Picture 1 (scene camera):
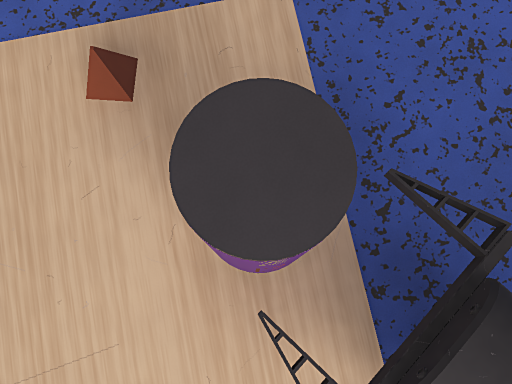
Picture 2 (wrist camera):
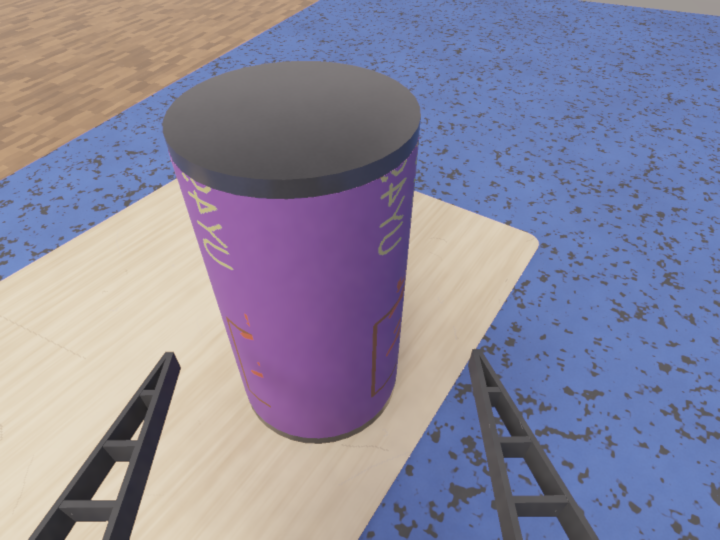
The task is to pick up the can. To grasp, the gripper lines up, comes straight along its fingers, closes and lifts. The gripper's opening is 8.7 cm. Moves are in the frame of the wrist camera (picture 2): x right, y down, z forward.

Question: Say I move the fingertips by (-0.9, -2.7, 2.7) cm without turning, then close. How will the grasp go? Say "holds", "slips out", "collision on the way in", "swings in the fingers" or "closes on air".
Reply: holds

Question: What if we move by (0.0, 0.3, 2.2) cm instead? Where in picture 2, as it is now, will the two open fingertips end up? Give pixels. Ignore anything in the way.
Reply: (203, 355) and (455, 352)
